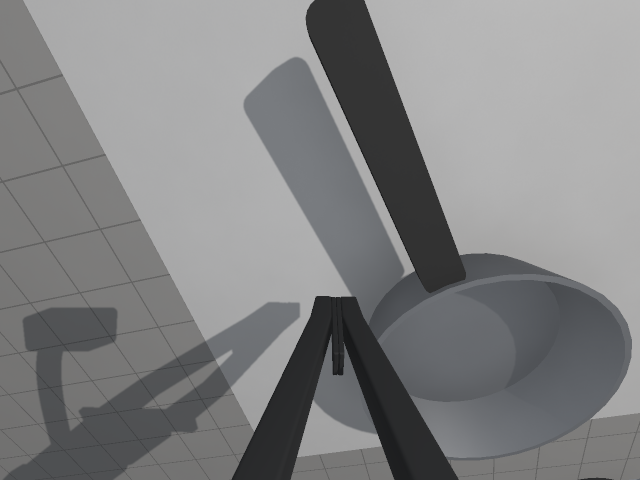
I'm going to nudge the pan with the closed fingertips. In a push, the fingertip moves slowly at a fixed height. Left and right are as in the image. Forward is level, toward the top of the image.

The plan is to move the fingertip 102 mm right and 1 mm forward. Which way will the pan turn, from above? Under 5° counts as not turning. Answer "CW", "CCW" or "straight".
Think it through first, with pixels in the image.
The push goes from [335, 306] to [524, 307].
In the image, it goes mostly right.
The center of mass is at [464, 340]. Projected to the push's height, it's at [480, 367].
The push's line passes above the center of mass.
Pushing right, above the center of mass, turns it clockwise.
Answer: CW
